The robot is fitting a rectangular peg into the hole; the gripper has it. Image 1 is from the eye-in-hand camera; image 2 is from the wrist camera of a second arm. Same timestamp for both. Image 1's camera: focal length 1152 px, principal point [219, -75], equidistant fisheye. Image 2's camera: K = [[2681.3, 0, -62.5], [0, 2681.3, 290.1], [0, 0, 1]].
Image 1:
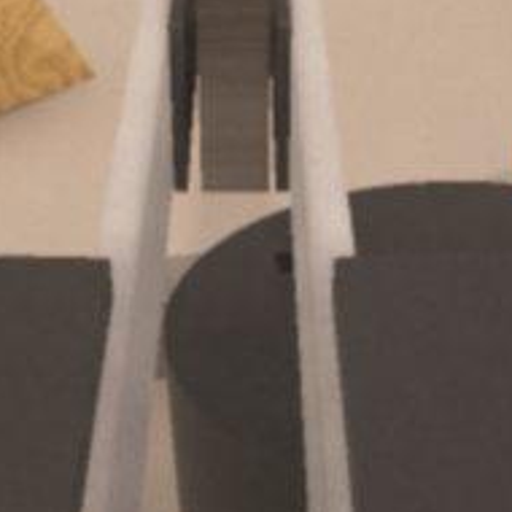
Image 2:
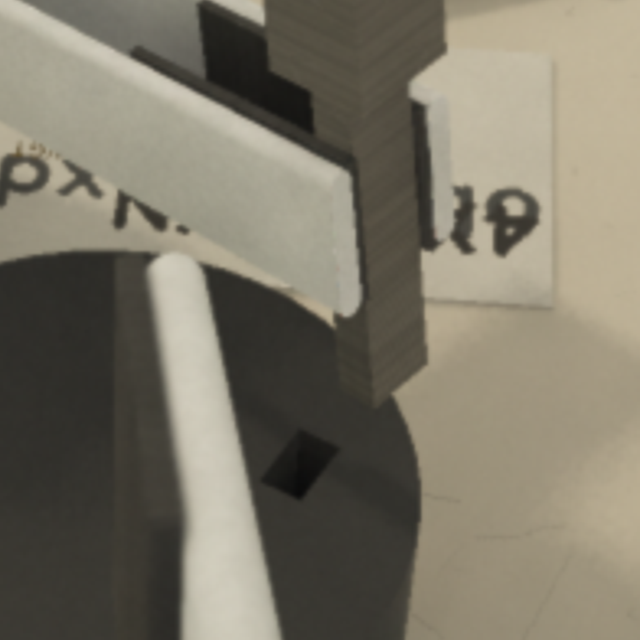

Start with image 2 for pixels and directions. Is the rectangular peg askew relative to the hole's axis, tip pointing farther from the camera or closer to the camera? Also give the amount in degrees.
Closer, 3°

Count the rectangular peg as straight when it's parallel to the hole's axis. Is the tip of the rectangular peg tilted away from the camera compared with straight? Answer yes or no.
no

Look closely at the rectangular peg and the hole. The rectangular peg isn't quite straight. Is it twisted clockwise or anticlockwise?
clockwise

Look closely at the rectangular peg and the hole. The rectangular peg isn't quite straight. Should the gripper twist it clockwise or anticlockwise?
anticlockwise

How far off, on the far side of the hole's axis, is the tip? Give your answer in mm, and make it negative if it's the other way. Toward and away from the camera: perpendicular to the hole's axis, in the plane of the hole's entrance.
5.4

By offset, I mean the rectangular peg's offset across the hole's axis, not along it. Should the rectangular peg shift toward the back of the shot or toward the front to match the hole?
Toward the front

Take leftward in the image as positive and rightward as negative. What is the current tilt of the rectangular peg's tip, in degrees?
-8°

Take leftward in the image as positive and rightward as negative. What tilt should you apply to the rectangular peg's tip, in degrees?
8°
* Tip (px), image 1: [235, 182]
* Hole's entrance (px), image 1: [310, 258]
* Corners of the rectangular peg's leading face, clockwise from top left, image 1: [201, 172], [268, 171], [269, 192], [200, 193]
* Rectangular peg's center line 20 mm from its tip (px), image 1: [233, 45]
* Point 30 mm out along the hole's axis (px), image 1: [304, 43]
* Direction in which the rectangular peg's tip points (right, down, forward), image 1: [0.02, 0.94, 0.35]
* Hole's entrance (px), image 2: [300, 464]
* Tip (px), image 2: [384, 376]
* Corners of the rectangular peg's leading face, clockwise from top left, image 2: [340, 388], [393, 344], [428, 363], [374, 408]
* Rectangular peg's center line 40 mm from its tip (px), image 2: [360, 95]
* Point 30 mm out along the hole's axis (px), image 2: [314, 280]
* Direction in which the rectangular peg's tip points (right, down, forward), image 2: [0.17, 0.73, 0.66]
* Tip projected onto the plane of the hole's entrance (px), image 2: [377, 435]
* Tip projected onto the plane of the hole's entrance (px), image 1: [238, 249]
